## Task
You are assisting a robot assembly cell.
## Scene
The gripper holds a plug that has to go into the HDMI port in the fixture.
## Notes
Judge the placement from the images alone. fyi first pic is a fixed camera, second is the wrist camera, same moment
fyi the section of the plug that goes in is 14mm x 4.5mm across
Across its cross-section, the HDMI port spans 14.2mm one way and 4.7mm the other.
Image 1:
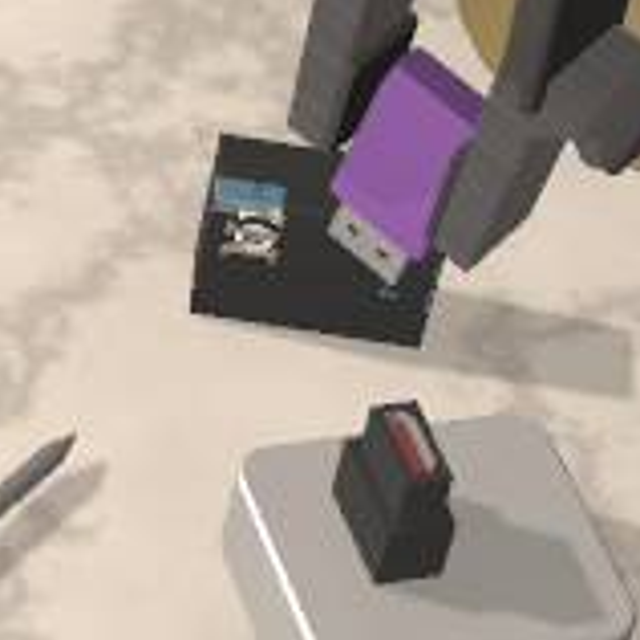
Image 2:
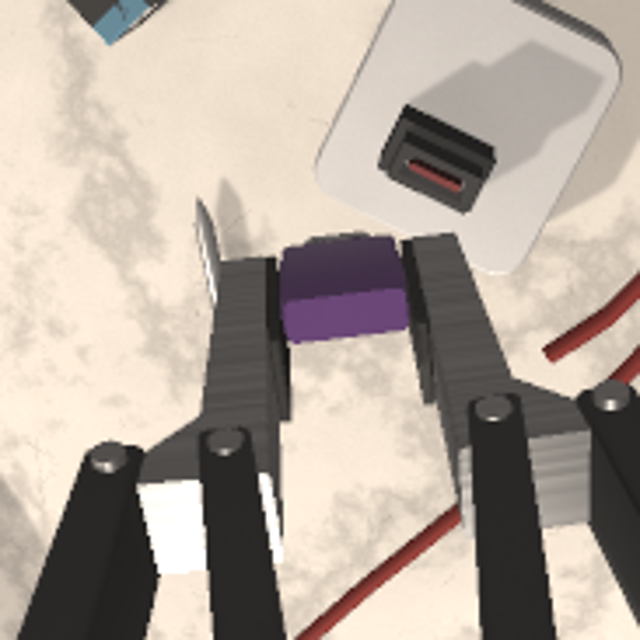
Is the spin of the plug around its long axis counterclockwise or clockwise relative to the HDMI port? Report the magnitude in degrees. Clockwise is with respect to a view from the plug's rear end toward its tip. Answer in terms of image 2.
Counterclockwise, 32°
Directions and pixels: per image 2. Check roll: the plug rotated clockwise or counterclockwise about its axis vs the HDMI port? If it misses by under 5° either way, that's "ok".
Counterclockwise
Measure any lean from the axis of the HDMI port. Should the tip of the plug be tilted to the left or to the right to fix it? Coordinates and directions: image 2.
The tip should be tilted to the right.
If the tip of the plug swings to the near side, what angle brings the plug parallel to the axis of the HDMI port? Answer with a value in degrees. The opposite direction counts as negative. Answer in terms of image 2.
+5
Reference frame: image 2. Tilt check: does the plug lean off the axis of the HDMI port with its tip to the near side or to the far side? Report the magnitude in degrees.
Far side, 5°
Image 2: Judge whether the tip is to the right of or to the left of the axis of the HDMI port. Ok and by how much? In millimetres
Left, 15.1 mm
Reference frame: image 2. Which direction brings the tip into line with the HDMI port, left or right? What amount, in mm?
Right, 15.1 mm
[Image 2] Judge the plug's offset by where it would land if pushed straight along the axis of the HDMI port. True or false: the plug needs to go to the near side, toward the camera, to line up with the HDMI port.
True
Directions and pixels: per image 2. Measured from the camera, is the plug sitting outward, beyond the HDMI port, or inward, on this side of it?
Outward
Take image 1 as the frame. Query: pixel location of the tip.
[367, 252]
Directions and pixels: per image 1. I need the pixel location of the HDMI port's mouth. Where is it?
[412, 441]
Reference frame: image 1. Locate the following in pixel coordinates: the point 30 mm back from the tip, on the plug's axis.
[429, 131]
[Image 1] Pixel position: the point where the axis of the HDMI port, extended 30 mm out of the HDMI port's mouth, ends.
[447, 318]
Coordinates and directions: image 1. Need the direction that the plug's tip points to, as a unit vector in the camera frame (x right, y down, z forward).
[-0.18, 0.63, 0.76]
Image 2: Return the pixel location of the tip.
[337, 246]
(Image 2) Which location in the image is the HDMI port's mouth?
[434, 178]
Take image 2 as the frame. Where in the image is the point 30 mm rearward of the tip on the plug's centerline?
[344, 296]
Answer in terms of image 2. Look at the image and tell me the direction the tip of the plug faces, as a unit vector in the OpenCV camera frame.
[0.03, -0.22, 0.98]
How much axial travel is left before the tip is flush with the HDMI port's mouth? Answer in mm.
33.7 mm
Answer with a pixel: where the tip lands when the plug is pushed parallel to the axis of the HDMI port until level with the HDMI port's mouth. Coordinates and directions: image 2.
[355, 192]
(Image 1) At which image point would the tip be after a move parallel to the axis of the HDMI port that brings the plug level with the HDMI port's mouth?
[330, 392]
